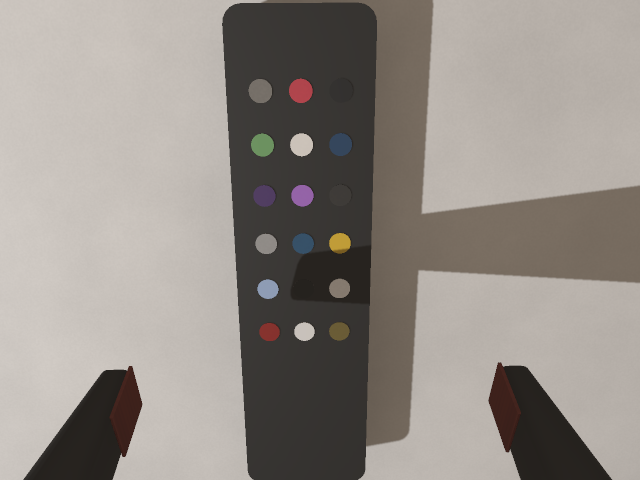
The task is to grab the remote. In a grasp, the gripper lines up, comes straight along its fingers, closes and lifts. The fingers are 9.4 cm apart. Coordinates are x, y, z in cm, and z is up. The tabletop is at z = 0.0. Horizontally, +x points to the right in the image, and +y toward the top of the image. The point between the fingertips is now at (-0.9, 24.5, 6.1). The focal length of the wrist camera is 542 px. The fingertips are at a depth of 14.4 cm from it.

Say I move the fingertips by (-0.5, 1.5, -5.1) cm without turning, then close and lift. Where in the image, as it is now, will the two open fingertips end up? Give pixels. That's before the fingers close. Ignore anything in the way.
(162, 263) and (435, 260)

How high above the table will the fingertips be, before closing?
1.0 cm

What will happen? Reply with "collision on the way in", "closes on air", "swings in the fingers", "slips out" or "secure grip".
secure grip
